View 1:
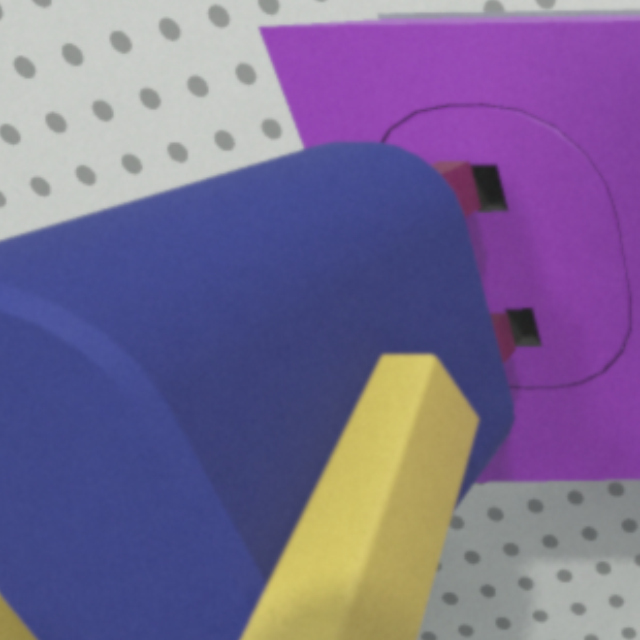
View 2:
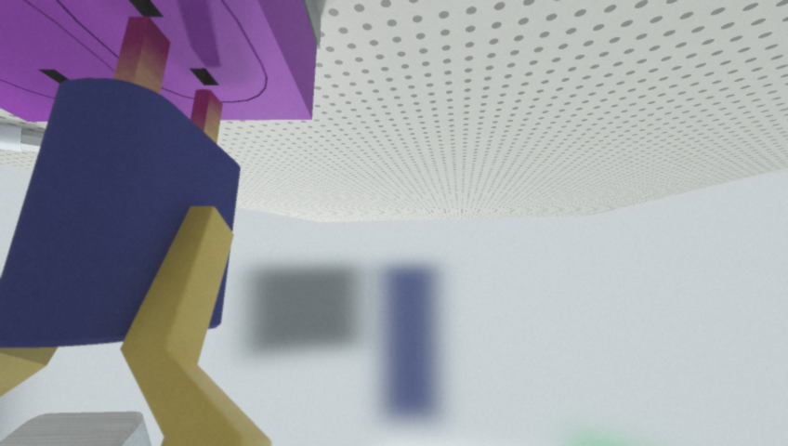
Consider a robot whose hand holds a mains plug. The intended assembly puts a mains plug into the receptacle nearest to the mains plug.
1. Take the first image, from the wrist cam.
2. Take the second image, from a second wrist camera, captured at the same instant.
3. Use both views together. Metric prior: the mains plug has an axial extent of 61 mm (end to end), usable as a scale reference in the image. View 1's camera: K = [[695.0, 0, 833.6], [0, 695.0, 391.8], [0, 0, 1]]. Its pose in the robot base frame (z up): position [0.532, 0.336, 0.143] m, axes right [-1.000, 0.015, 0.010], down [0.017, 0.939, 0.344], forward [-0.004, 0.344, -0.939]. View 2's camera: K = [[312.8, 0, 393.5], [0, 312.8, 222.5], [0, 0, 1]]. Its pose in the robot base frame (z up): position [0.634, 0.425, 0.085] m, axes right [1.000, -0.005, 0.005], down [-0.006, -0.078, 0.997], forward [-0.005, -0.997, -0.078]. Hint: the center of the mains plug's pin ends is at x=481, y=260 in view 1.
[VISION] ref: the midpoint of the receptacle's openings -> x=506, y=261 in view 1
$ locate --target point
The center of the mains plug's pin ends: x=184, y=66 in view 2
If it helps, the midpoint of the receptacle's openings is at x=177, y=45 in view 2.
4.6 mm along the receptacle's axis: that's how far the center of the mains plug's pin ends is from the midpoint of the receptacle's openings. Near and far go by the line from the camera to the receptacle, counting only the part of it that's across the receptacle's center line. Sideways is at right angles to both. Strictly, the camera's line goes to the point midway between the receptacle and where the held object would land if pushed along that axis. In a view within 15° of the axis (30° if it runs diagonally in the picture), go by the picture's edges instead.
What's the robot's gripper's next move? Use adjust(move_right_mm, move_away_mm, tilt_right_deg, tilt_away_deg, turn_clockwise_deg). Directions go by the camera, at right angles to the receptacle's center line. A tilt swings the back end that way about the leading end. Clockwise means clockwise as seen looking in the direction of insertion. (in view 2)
adjust(-2.1, -0.5, 0, 0, -1)
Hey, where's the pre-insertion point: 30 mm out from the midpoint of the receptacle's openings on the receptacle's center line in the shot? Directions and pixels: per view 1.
x=403, y=349
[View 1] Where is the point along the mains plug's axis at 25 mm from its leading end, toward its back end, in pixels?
x=388, y=334
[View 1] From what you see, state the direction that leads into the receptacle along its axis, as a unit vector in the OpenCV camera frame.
[-0.01, -0.50, 0.87]
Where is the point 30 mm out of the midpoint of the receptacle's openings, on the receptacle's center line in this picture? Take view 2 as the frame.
x=154, y=159
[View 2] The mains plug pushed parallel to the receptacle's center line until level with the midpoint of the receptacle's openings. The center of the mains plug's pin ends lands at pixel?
x=187, y=50
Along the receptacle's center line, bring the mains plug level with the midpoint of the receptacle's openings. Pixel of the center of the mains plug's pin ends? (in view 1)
x=495, y=250
